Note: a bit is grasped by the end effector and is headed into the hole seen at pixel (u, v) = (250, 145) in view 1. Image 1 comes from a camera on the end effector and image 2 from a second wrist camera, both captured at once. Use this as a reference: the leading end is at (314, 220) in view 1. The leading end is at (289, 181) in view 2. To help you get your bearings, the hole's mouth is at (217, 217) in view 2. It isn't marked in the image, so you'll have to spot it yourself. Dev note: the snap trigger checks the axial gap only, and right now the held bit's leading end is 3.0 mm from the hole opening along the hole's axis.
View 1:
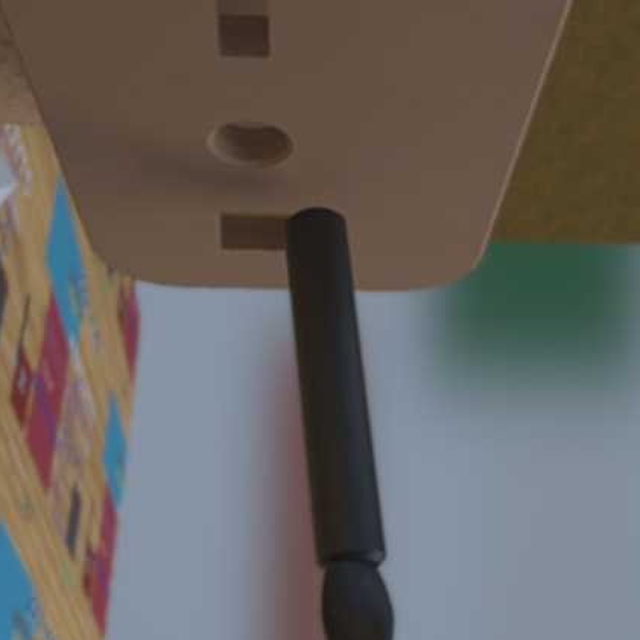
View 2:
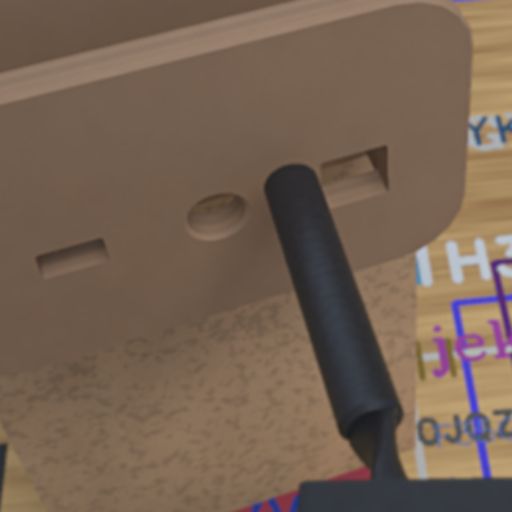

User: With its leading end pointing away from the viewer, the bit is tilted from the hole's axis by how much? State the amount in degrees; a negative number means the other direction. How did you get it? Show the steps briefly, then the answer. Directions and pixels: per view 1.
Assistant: If it were straight, the bit would be seen about 62° from end-on
It's seen about 58° from end-on
Its rear end leans 62 - 58 = 4° toward the viewer, so its leading end points away from the viewer
Answer: 4
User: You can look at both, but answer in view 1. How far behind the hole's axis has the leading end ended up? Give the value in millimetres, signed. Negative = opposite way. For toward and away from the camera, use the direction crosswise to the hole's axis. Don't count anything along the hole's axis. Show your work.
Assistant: View 1: leading end at (314, 220), hole at (250, 145)
View 2: leading end at (289, 181), hole at (217, 217)
Let g be the gap along the axis, d the offset away from view 1's camera, and s the offset to the right in view 1
s ≈ 6.0 mm
In view 1 it looks 6.6 mm out along the axis: 0.85 g + 0.53 d - 0.02 s = 6.6
In view 2 it looks 8.5 mm across the axis (right is positive): 0.99 d + 0.12 s = 8.5
Solving: g = 3.0 mm, d = 7.9 mm
Answer: 7.9
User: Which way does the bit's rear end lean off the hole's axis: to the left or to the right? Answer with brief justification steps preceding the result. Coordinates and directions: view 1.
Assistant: Leading end at (314, 220)
30 mm back along its center line: (347, 527)
If it were straight, that would be at (309, 535)
The difference has a component of 36.5 px to the right
At about 11.83 px/mm, that's 36.5 / 11.83 = 3.1 mm
Its rear end leans asin(3.1 / 30) = 6° that way, so its leading end points to the left
Answer: Right
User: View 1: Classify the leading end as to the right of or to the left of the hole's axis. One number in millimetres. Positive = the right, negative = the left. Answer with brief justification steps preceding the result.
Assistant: Leading end at (314, 220), hole at (250, 145)
Gap along the axis ≈ 3.0 mm
Pushed straight in, it lands at (314, 192)
Its miss has a component of 65.4 px to the right
Scale that way ≈ 10.96 px/mm
Offset = 65.4 / 10.96 = 6.0 mm
Answer: 6.0
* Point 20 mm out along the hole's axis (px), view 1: (242, 358)
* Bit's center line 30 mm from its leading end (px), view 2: (362, 396)
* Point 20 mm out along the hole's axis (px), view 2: (269, 358)
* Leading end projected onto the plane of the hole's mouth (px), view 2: (281, 162)
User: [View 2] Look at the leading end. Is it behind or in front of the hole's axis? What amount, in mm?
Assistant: In front, 4.6 mm
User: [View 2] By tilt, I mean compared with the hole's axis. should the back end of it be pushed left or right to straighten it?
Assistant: right
